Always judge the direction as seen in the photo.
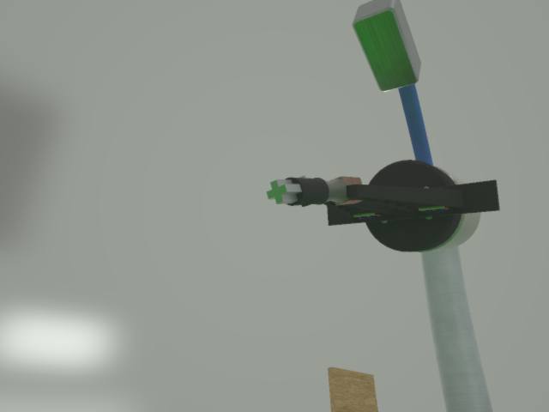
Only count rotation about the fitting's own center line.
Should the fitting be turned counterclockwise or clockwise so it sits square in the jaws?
clockwise
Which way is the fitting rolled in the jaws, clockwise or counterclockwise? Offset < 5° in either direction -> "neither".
counterclockwise
